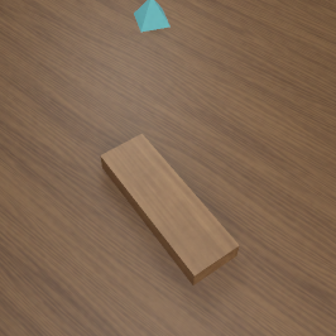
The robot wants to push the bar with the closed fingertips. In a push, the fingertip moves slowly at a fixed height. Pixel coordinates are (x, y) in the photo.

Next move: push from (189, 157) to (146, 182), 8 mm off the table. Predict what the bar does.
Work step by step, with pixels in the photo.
In the photo, it goes mostly left.
The center of mass is at (165, 203).
The push's line passes above the center of mass.
Pushing left, above the center of mass, turns it counterclockwise.
Answer: It slides, and turns counterclockwise by about 20° (seen from above).
